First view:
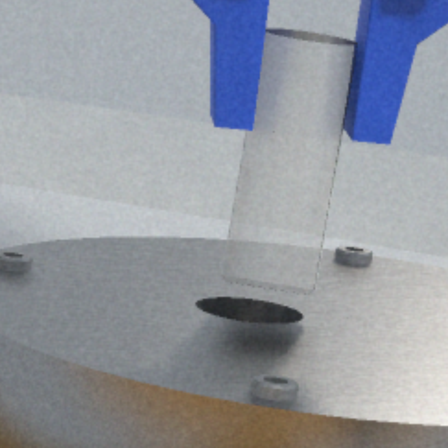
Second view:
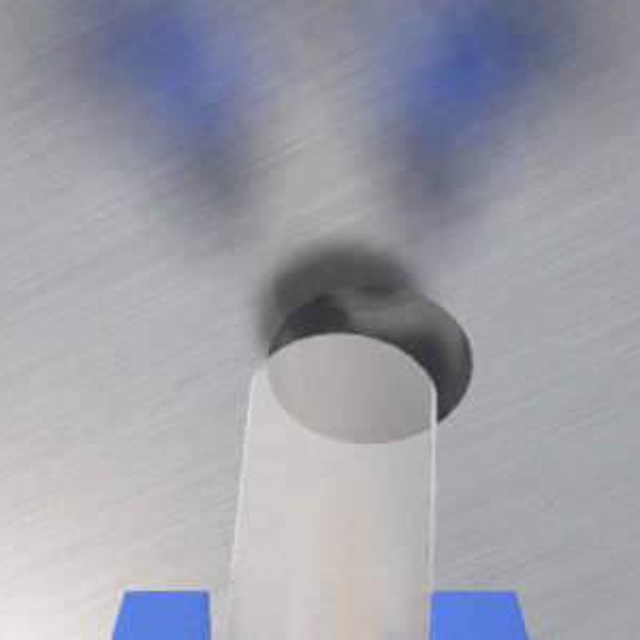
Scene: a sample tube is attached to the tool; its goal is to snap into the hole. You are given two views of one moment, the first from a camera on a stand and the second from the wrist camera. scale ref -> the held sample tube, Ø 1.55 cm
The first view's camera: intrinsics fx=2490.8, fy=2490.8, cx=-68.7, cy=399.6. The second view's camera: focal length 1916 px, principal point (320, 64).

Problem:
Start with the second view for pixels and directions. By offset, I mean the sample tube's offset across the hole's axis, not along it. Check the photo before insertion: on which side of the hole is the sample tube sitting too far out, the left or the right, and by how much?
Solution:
The left, 2.3 mm
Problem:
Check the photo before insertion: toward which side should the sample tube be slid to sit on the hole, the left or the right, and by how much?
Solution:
The right, 2.3 mm
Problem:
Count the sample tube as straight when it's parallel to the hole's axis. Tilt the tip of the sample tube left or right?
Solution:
Left
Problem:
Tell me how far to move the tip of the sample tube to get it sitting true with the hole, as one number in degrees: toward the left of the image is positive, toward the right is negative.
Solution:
3.8°
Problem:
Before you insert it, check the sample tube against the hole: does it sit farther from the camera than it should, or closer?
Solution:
Closer
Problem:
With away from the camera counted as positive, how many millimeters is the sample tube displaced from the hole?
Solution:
-1.5 mm
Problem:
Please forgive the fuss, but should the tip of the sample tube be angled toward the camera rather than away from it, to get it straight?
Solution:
No
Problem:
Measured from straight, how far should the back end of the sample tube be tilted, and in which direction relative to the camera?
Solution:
11.3°, toward the camera
